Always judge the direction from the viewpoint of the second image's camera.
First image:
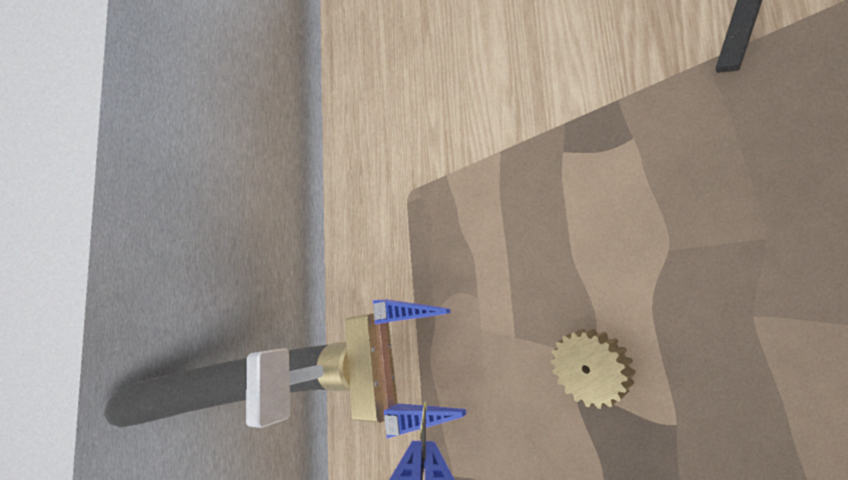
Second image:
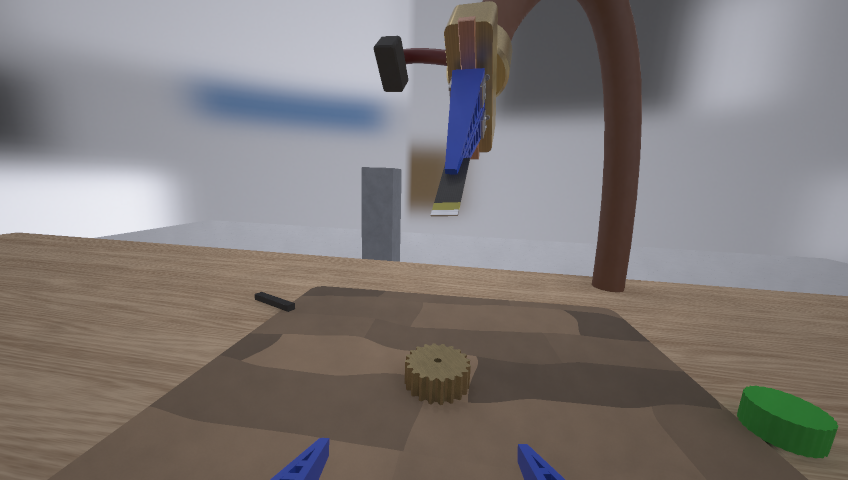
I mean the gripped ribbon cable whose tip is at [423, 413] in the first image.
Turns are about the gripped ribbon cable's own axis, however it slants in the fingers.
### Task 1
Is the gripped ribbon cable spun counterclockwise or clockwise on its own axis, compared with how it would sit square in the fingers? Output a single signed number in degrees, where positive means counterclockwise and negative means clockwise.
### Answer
7
